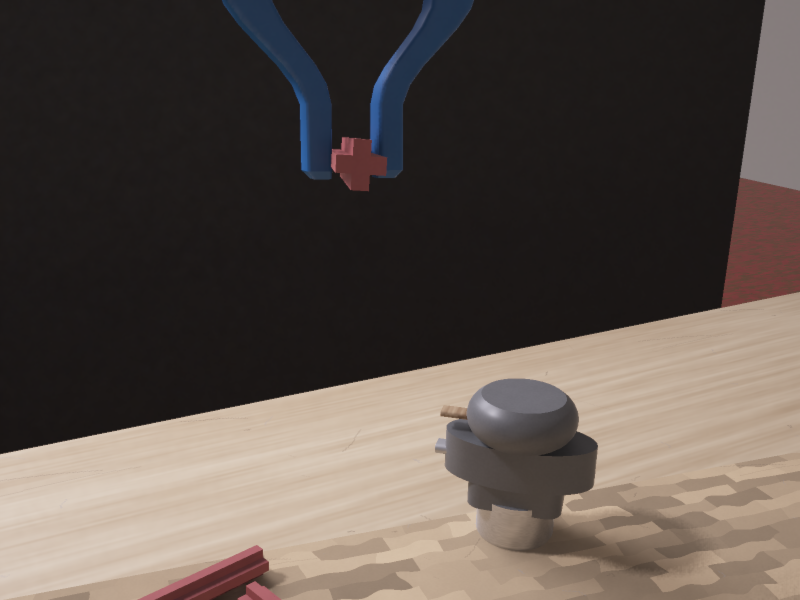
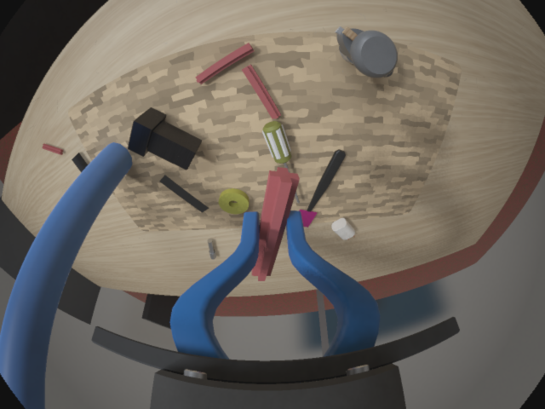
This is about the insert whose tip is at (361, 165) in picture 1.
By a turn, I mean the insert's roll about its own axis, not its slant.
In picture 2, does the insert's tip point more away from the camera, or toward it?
Away
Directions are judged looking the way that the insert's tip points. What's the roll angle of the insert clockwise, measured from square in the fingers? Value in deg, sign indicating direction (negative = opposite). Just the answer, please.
-4
